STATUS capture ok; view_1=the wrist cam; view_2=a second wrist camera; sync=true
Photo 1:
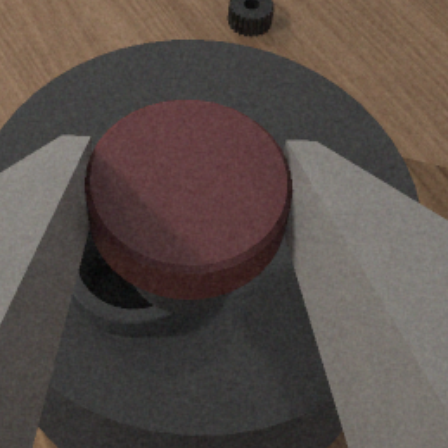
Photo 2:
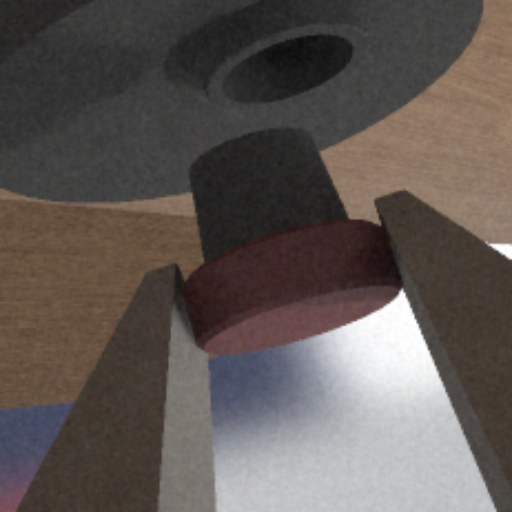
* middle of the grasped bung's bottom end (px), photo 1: [184, 261]
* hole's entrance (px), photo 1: [134, 255]
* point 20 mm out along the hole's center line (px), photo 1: [131, 208]
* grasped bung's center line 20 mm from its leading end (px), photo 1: [186, 208]
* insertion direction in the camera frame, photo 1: [0.01, 0.63, 0.78]
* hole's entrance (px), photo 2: [287, 70]
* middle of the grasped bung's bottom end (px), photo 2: [250, 157]
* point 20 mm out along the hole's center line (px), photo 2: [319, 166]
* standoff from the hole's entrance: 17.9 mm
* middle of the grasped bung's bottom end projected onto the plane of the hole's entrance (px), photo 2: [222, 67]
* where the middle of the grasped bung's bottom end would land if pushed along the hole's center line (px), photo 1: [182, 300]
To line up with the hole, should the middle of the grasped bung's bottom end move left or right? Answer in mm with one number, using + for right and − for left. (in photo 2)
11.1
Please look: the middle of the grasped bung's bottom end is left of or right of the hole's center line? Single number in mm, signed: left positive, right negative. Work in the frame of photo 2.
11.1
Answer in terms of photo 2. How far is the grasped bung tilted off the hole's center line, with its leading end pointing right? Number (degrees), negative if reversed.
0.0
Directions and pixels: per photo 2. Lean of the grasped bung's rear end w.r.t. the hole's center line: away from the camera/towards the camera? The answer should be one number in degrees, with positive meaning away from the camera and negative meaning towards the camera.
0.0
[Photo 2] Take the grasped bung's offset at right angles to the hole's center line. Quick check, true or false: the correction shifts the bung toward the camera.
False
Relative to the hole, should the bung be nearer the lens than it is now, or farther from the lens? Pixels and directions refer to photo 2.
Farther
